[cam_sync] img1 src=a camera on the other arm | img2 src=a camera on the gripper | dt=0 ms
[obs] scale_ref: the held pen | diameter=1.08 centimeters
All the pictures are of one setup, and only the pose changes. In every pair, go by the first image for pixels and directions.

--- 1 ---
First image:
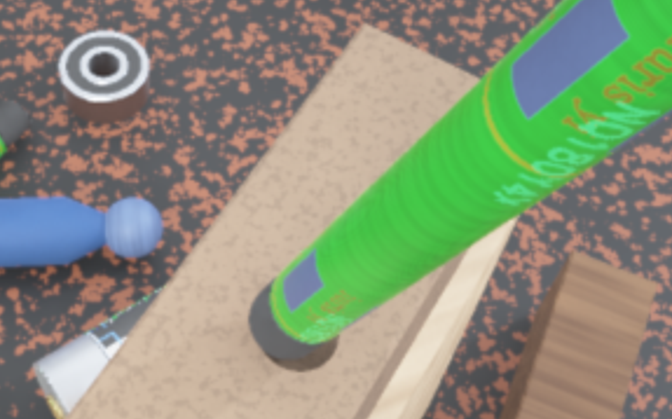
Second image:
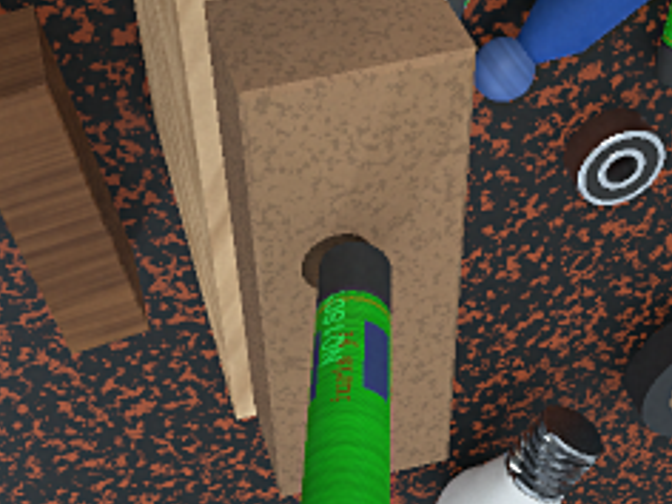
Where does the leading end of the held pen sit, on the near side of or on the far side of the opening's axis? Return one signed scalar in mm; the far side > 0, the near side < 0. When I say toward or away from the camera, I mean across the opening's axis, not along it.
0.5
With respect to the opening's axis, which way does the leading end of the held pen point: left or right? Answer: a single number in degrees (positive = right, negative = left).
-14
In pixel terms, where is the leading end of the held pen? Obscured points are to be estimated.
(284, 322)
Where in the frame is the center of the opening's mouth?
(298, 334)
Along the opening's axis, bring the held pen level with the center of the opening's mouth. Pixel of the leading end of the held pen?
(283, 328)

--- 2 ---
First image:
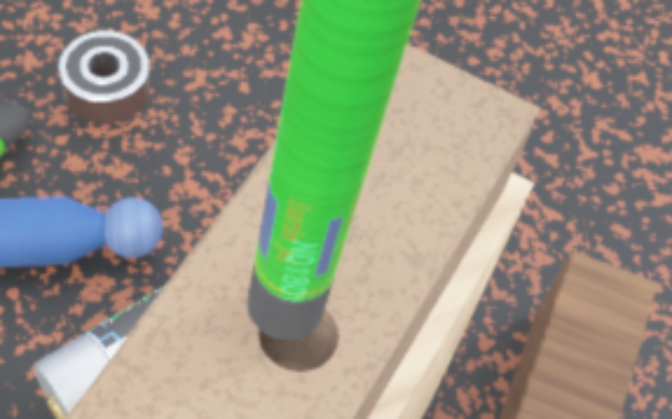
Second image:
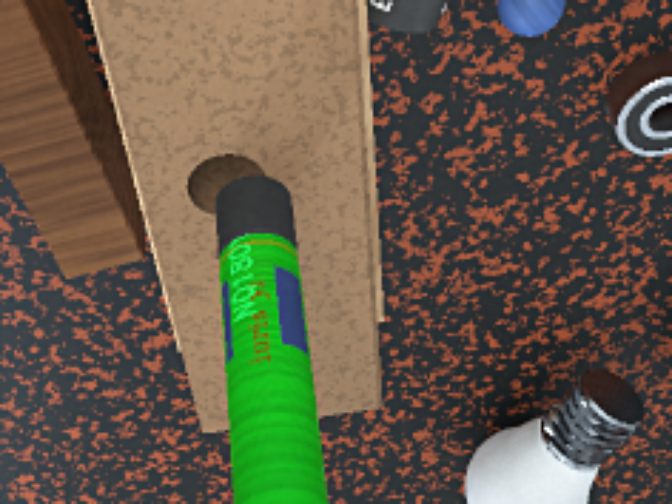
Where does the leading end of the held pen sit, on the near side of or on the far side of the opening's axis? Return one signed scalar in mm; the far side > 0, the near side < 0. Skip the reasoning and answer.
2.8
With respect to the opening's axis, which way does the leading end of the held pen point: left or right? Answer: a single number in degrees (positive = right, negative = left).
-2
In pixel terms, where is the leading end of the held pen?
(284, 308)
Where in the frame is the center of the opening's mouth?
(298, 334)
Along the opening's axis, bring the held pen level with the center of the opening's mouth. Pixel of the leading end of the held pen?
(283, 314)

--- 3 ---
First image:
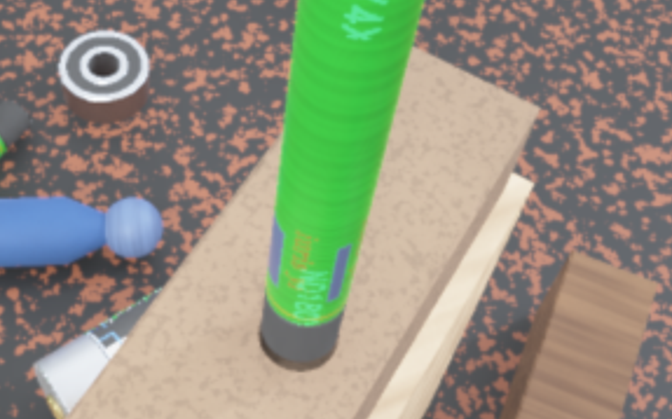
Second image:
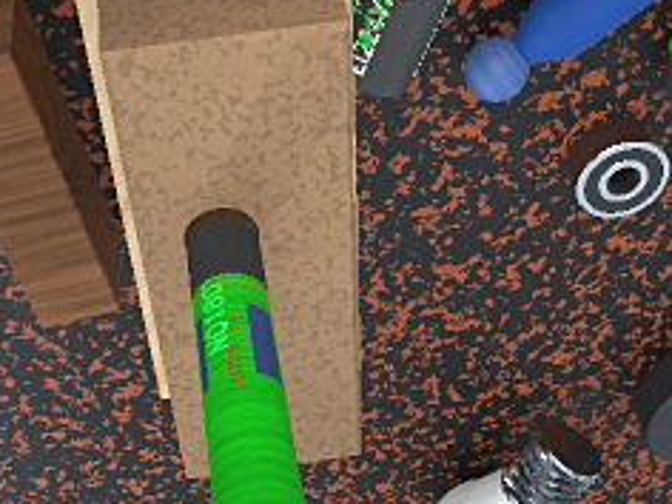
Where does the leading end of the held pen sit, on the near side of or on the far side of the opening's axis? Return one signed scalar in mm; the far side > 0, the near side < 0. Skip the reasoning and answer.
0.0
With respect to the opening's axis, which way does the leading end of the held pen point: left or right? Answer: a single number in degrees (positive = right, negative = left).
0
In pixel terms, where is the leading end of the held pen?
(299, 328)
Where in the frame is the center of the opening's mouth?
(298, 334)
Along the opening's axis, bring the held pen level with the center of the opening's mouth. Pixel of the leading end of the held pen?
(298, 334)

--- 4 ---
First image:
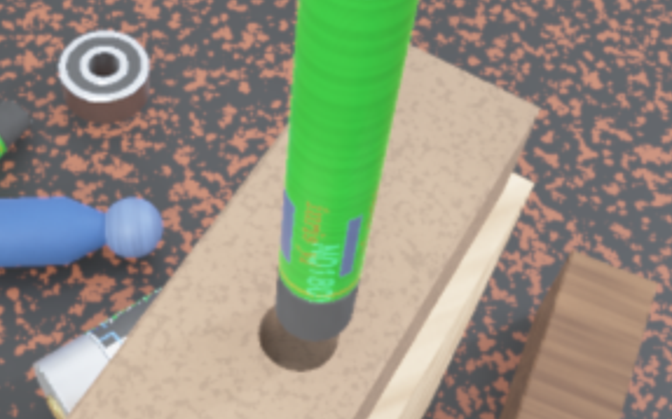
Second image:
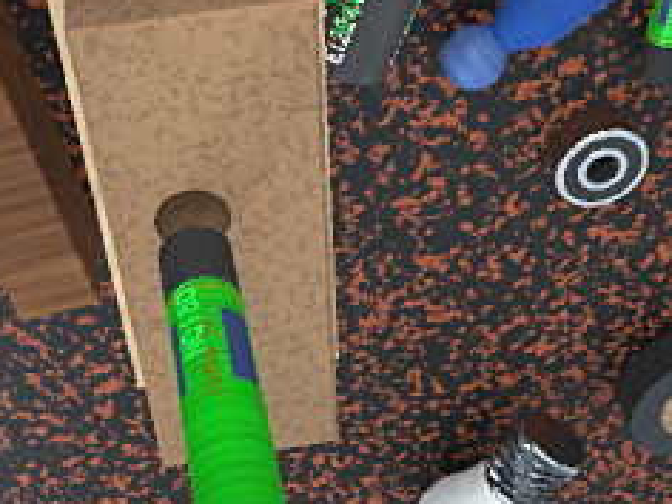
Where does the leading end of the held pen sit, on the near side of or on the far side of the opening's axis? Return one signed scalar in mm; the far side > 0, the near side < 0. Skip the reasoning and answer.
2.6
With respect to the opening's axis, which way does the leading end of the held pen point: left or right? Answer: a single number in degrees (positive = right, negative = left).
2
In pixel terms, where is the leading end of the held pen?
(313, 309)
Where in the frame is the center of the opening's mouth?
(298, 334)
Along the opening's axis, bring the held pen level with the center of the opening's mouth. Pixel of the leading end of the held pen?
(311, 319)

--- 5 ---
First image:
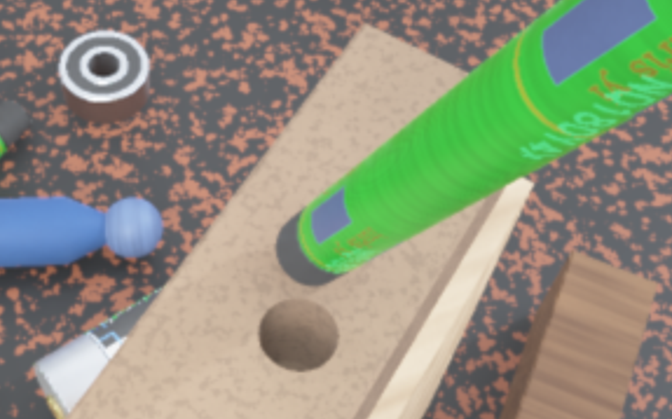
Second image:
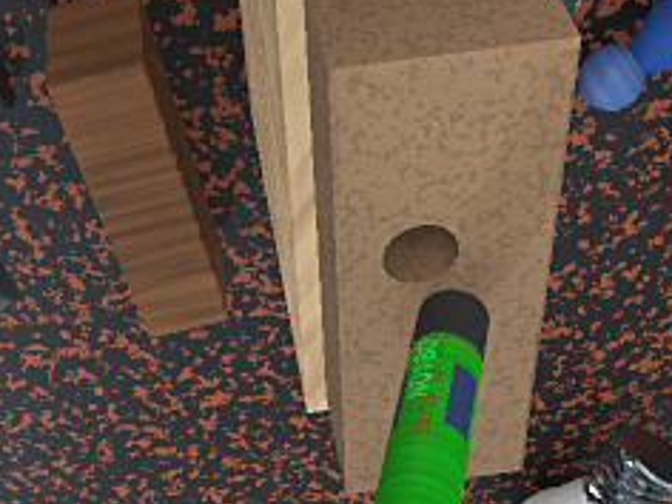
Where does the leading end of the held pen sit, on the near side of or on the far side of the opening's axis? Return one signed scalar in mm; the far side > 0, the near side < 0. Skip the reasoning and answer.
12.6
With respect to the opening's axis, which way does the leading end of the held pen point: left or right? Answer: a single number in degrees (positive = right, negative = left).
-15
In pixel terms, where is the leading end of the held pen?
(309, 250)
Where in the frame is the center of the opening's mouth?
(298, 334)
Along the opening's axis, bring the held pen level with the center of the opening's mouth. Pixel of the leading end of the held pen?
(308, 256)

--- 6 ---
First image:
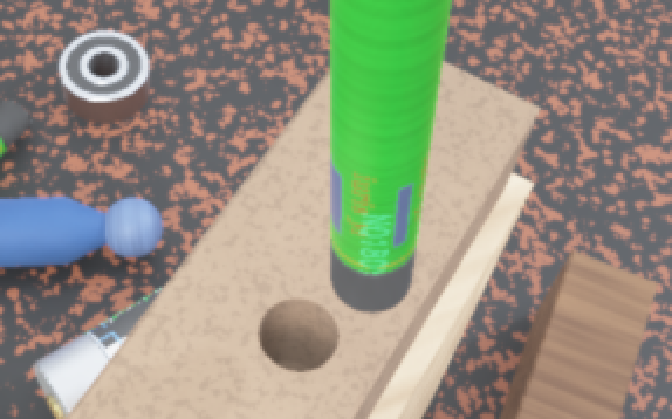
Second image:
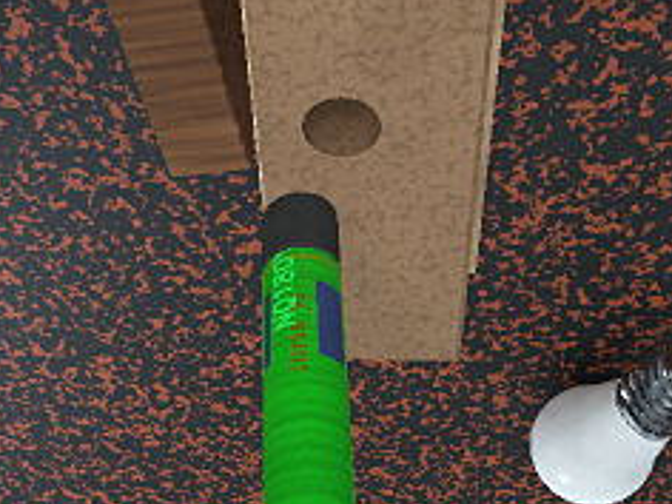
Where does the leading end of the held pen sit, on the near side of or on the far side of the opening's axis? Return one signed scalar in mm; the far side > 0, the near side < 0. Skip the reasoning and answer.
5.5
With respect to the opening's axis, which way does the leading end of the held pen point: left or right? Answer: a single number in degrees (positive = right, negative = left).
6
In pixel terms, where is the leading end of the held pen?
(370, 279)
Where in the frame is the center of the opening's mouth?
(298, 334)
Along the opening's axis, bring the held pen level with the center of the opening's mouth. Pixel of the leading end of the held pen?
(361, 313)
